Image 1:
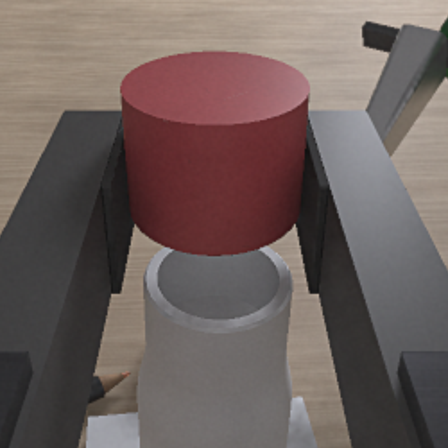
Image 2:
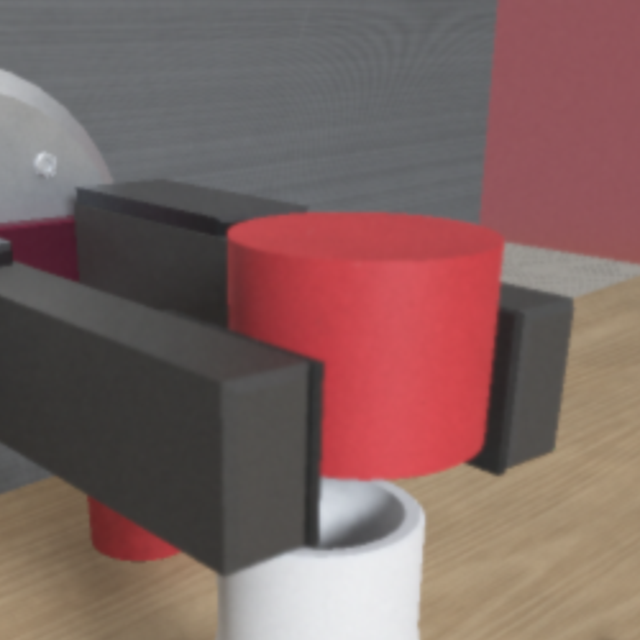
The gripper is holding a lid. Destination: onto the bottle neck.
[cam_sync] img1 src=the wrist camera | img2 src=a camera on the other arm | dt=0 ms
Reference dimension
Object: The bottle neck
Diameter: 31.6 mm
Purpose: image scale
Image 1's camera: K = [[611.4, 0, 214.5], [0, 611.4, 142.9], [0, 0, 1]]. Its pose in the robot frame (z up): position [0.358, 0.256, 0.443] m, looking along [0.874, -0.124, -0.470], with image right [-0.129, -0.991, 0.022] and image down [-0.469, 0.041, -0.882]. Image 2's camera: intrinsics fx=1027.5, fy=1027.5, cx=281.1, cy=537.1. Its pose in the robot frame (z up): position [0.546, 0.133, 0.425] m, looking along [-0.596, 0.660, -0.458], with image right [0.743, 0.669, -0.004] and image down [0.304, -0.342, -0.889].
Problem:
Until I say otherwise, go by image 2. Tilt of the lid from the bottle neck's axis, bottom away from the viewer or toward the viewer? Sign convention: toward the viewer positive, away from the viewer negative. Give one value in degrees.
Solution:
1

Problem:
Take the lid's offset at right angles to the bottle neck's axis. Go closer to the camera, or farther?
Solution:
Farther.

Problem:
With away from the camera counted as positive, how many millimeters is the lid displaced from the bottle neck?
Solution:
-3.8 mm

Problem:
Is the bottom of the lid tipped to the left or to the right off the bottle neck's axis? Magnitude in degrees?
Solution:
Left, 1°

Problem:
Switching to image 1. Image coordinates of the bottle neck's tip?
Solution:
(218, 275)

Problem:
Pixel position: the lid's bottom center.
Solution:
(215, 203)

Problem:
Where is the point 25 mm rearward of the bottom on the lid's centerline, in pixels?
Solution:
(215, 93)

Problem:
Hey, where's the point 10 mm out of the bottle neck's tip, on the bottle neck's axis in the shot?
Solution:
(219, 236)

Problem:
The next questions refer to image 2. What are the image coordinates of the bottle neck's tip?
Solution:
(319, 509)

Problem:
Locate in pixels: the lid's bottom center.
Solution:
(355, 432)

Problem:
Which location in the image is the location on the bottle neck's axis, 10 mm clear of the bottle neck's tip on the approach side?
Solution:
(320, 447)

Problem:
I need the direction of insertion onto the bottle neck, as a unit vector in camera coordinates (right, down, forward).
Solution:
[0.00, 0.89, 0.46]

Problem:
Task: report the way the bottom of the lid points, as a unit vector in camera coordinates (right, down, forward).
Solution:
[-0.01, 0.90, 0.44]

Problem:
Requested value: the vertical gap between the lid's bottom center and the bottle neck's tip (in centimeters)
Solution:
1.40 cm

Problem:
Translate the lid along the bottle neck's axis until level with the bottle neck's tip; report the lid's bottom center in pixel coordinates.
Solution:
(352, 521)

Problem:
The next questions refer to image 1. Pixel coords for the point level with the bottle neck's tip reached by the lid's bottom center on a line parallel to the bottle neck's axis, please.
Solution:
(213, 256)

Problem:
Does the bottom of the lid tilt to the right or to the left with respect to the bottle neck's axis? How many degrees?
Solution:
Right, 1°
